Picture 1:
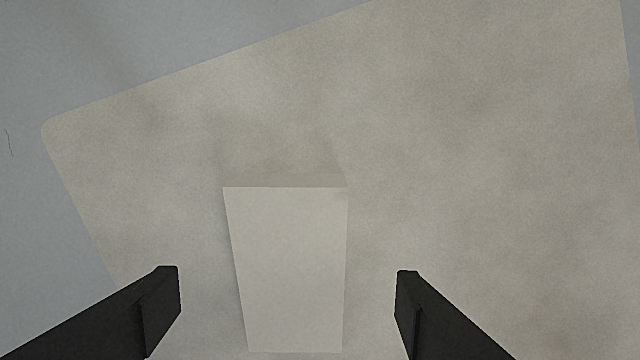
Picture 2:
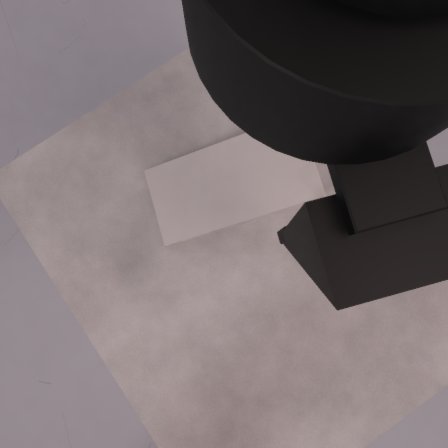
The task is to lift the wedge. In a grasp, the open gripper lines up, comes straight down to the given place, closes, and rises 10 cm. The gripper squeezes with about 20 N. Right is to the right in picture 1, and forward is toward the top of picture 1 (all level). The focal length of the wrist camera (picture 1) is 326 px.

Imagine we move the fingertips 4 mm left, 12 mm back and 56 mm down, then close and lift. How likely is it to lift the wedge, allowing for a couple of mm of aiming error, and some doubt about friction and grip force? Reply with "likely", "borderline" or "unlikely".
likely

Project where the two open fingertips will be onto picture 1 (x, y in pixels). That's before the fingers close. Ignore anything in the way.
(219, 252) and (364, 255)

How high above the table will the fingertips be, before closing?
8 mm

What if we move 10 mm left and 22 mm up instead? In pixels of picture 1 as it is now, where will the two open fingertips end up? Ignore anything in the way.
(113, 329) and (376, 335)

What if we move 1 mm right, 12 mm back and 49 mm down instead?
(224, 259) and (374, 262)

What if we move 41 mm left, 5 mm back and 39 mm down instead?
(131, 253) and (291, 256)

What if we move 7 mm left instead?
(162, 289) and (376, 293)

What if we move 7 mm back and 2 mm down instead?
(184, 303) and (393, 308)

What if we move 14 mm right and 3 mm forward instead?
(218, 280) and (435, 285)

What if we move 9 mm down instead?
(188, 277) and (389, 281)
